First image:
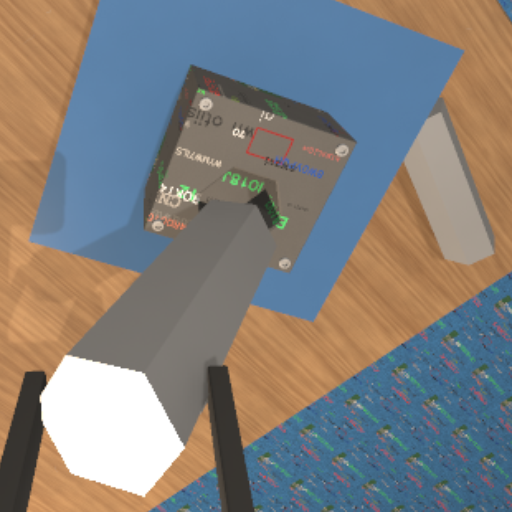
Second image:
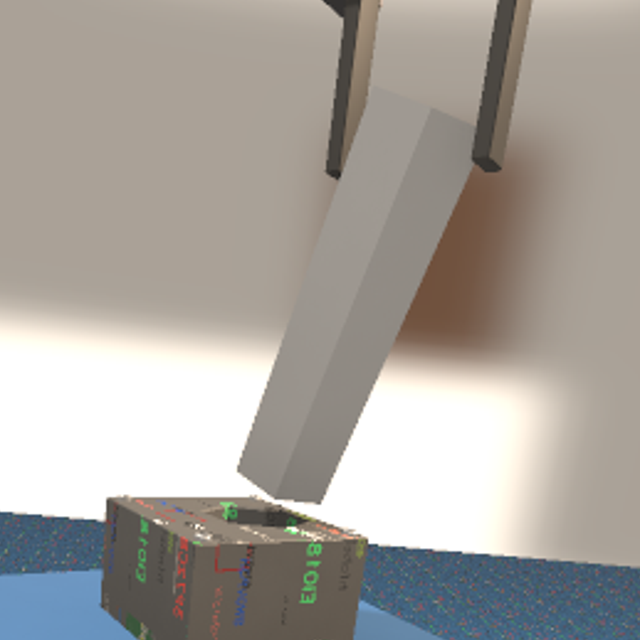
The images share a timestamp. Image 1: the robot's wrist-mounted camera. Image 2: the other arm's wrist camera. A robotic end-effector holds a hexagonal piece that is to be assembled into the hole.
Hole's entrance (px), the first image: [240, 209]
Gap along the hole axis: 17 mm
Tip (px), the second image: [282, 477]
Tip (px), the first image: [231, 239]
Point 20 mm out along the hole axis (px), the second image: [261, 466]
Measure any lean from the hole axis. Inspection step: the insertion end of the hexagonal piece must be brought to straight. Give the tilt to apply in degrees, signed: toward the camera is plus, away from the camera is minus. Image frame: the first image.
14°
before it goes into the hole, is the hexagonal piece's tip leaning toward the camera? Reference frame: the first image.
no
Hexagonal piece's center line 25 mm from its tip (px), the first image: [217, 260]
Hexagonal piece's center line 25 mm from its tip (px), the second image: [304, 422]
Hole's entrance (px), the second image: [255, 515]
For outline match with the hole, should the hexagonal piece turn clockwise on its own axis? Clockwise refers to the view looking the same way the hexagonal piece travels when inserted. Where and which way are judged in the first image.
Yes
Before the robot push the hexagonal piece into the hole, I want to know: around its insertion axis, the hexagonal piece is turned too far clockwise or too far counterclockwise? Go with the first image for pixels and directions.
Too far counterclockwise
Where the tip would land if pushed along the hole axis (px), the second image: [277, 517]
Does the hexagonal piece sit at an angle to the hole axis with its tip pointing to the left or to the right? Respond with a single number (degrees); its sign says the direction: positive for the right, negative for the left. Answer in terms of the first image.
19
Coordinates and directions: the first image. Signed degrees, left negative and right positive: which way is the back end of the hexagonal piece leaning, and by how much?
-19°
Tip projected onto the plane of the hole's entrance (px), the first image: [226, 222]
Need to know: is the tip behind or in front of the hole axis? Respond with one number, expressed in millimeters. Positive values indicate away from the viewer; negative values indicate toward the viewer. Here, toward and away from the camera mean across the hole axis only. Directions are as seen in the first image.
5
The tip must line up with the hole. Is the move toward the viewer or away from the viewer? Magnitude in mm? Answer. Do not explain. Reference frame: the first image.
5 mm toward
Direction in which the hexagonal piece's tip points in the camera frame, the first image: [0.35, -0.26, 0.90]
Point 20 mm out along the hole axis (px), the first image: [246, 229]
